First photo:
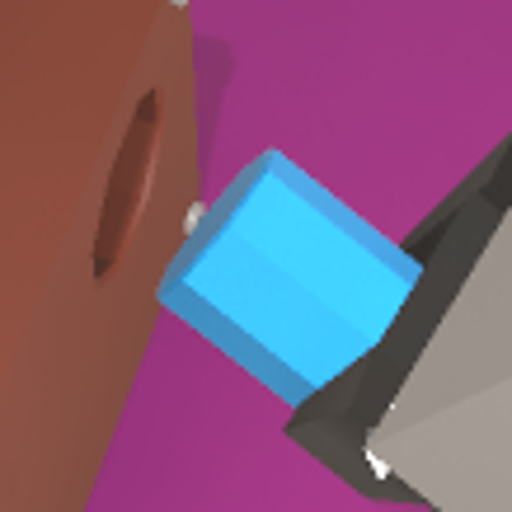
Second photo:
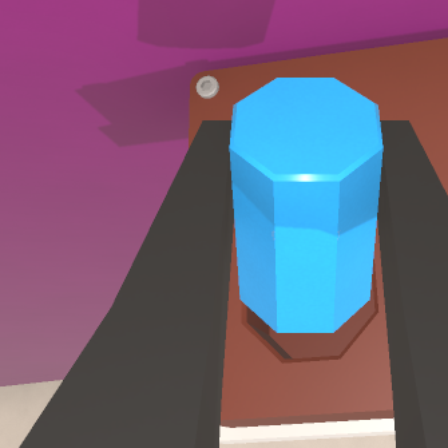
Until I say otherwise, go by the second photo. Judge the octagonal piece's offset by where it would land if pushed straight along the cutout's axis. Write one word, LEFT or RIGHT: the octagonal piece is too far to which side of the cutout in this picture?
RIGHT
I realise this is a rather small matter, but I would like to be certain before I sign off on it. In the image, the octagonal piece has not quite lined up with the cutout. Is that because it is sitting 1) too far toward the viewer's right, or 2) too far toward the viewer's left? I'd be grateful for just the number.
1
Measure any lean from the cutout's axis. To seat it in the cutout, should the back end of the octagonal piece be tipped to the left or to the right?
left
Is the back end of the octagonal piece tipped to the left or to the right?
right
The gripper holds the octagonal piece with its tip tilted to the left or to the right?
The tip is tilted to the left.
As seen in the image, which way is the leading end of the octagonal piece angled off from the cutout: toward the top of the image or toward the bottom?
bottom
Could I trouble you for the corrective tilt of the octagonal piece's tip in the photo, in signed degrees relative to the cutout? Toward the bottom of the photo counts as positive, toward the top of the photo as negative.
-25°
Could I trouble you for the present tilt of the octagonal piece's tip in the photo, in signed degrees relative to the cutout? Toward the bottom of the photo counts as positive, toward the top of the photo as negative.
+25°
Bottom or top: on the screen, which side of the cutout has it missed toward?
bottom
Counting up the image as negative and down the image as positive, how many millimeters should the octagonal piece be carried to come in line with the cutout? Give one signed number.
-1.1 mm
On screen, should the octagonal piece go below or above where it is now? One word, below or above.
above
